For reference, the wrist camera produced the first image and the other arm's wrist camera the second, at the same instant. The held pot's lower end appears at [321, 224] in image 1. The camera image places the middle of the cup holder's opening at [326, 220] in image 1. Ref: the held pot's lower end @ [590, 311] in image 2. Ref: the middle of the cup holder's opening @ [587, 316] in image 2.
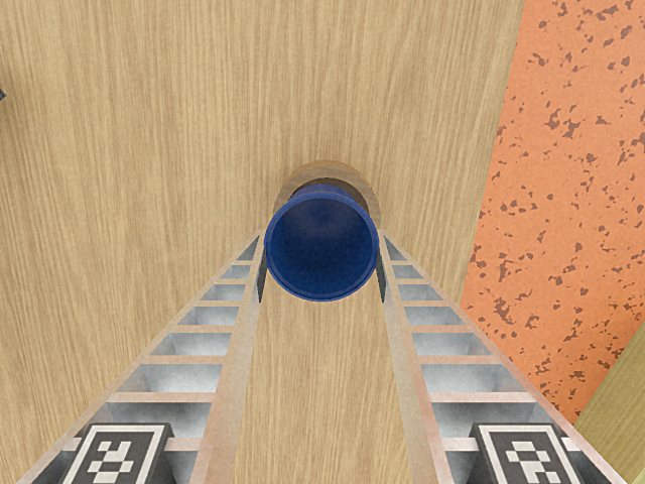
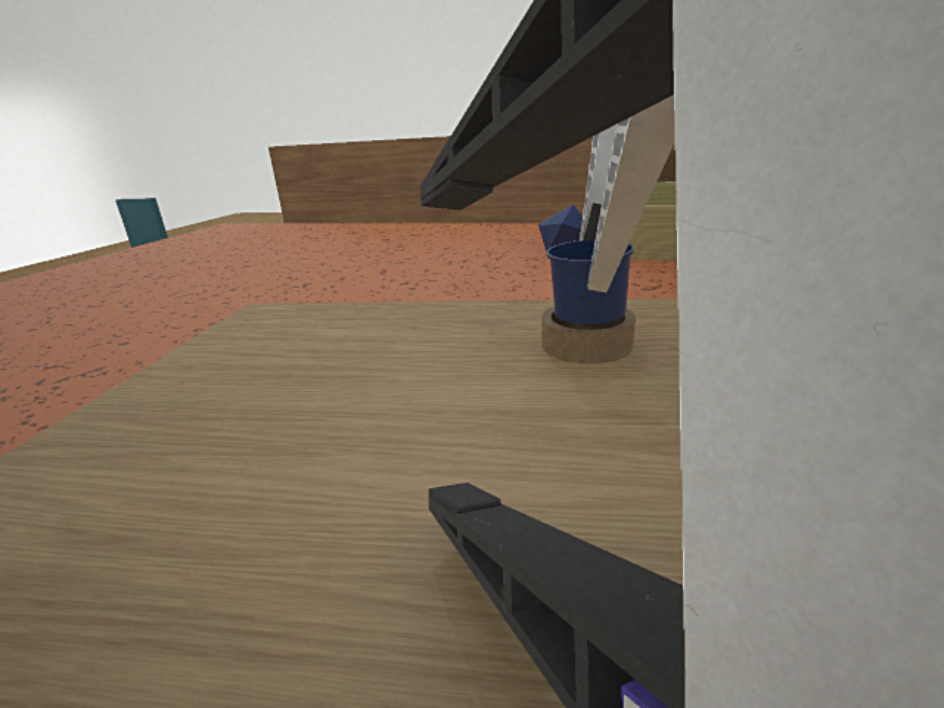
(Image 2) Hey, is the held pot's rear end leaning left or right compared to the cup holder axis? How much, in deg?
Left, 2.3°
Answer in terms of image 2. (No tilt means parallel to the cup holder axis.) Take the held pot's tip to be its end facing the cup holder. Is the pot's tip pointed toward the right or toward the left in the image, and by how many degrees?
Toward the right, 2.3°
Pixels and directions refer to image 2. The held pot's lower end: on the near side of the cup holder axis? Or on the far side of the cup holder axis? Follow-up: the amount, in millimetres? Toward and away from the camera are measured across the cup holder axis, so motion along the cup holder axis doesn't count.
Near side, 2.2 mm
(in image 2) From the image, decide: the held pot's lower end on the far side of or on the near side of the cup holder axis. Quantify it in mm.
Near side, 2.2 mm
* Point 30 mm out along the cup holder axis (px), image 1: [326, 243]
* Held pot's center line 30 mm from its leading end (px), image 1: [321, 245]
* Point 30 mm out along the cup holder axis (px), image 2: [589, 263]
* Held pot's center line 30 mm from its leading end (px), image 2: [589, 257]
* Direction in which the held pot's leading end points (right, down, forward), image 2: [0.10, 0.91, 0.41]
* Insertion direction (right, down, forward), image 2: [0.06, 0.91, 0.42]
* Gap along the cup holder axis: 3.7 mm
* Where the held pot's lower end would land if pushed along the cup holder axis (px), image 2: [589, 317]
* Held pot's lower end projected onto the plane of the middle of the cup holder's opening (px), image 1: [321, 222]
